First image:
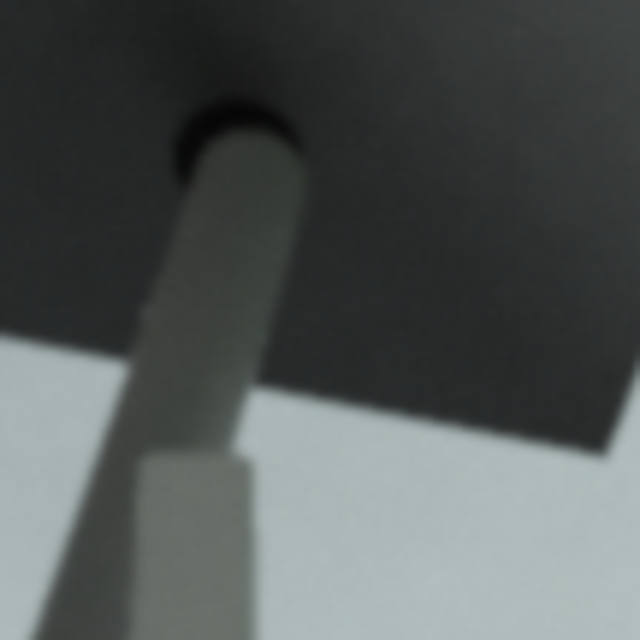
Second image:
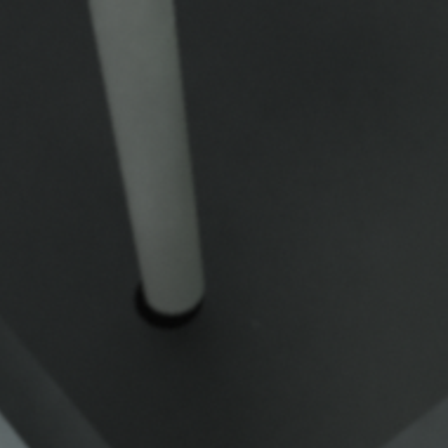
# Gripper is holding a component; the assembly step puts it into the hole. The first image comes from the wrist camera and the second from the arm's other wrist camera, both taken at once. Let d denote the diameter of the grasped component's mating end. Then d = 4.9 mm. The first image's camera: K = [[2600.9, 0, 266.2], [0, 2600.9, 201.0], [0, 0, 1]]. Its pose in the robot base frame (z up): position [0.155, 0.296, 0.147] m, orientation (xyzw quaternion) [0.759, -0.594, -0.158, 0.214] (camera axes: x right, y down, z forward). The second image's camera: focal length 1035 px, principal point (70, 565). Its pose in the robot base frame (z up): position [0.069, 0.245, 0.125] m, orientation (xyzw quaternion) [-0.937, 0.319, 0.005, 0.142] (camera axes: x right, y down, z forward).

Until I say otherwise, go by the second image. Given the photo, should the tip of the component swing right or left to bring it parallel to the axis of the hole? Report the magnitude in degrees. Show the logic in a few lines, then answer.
Tip at (175, 291)
20 mm back along its center line: (146, 106)
If it were straight, that would be at (174, 136)
The difference has a component of 27.0 px left
At about 14.93 px/mm, that's 27.0 / 14.93 = 1.8 mm
Its rear end leans asin(1.8 / 20) = 5° that way, so its tip points right
Final answer: Left, 5°

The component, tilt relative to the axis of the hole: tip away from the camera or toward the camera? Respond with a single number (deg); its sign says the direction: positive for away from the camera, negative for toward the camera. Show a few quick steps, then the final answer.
If it were straight, the component would be seen about 30° from end-on
It's seen about 38° from end-on
Its rear end leans 38 - 30 = 8° away from the camera, so its tip points toward the camera
Final answer: -8

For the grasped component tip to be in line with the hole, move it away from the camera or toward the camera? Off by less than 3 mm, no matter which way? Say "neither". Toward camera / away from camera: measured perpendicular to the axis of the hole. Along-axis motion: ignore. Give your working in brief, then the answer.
The second image: tip at (175, 291), hole at (168, 298)
The first image: tip at (253, 178), hole at (236, 156)
Let g be the gap along the axis, d the offset away from the second image's camera, and s the offset to the right in the second image
s ≈ 0.6 mm
In the second image it looks 0.6 mm out along the axis: 0.5 g + 0.87 d - 0.01 s = 0.6
In the first image it looks 1.0 mm out along the axis: 0.5 g - 0.68 d - 0.53 s = 1.0
Solving: g = 2.0 mm, d = -0.5 mm
Final answer: neither
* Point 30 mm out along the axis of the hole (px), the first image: (240, 570)
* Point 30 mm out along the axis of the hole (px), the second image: (163, 41)
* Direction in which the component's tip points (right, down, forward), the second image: [0.19, 0.39, 0.90]
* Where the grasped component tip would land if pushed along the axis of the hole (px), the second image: (175, 303)
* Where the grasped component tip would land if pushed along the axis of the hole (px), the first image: (252, 156)
